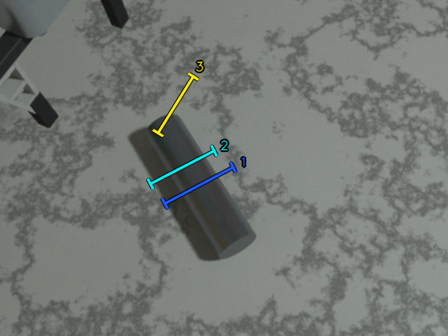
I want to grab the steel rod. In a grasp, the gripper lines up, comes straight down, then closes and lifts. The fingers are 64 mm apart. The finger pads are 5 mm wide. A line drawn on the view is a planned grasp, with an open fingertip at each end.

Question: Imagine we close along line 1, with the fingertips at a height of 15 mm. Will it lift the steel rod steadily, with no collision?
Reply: Yes.
